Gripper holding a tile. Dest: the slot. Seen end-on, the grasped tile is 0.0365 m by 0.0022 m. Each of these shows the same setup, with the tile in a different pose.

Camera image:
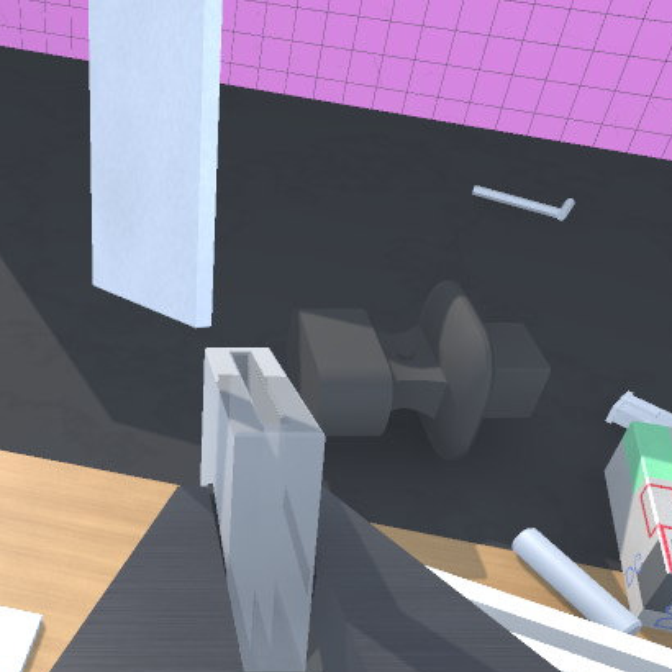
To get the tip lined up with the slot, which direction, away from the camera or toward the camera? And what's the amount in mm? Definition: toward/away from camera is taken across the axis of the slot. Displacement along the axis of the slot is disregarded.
7 mm toward
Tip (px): (145, 304)
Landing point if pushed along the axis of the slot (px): (144, 368)
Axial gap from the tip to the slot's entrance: 10 mm

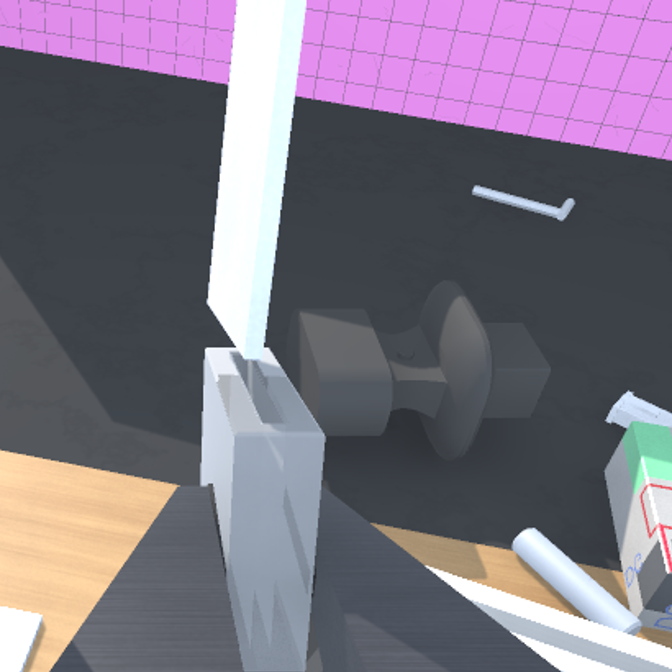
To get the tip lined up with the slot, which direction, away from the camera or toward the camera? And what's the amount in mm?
2 mm toward
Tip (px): (230, 328)
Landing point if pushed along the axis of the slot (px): (228, 377)
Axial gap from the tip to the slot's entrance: 7 mm

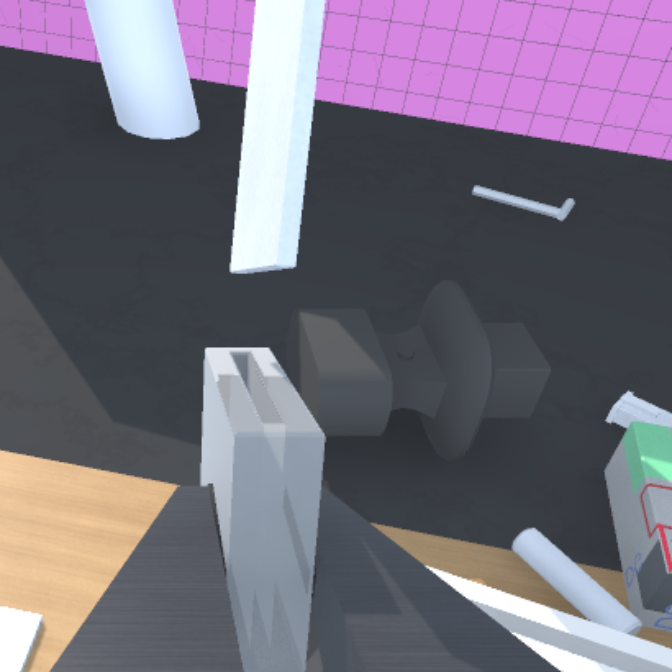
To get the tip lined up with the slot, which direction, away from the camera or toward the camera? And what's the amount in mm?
3 mm toward
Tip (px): (257, 270)
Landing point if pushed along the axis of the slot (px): (252, 377)
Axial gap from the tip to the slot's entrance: 15 mm

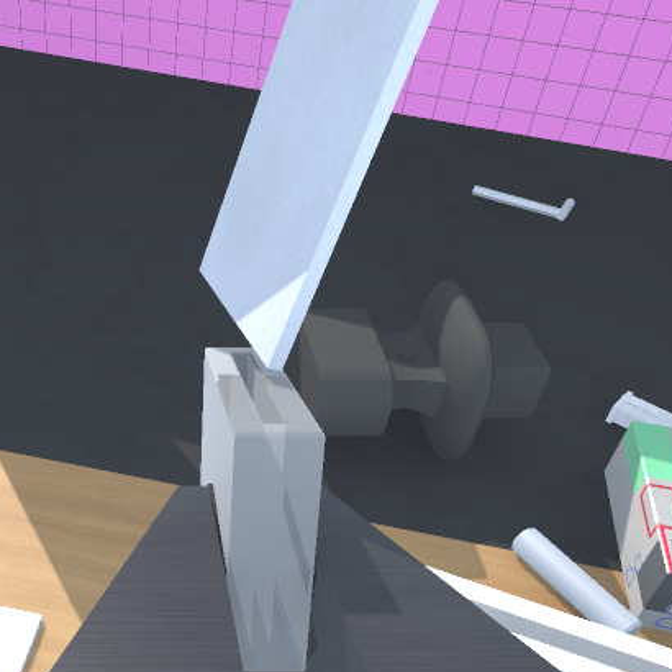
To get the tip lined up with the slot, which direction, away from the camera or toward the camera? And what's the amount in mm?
18 mm toward
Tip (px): (235, 316)
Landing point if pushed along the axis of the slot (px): (234, 353)
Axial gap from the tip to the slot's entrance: 6 mm

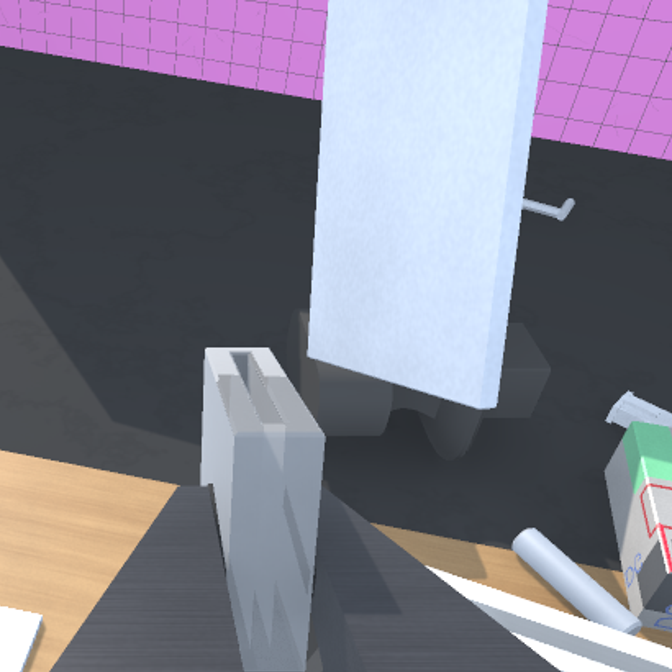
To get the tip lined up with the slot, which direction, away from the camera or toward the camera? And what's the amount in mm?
8 mm away
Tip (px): (388, 379)
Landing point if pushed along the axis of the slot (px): (385, 406)
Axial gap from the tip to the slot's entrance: 4 mm

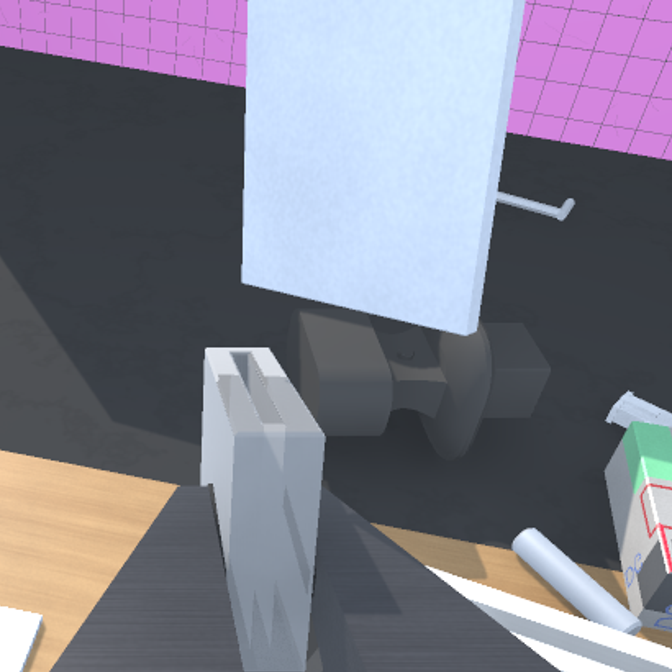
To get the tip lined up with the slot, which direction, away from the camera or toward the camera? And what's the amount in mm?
1 mm away
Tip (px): (346, 305)
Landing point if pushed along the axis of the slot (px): (339, 388)
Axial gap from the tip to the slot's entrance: 11 mm
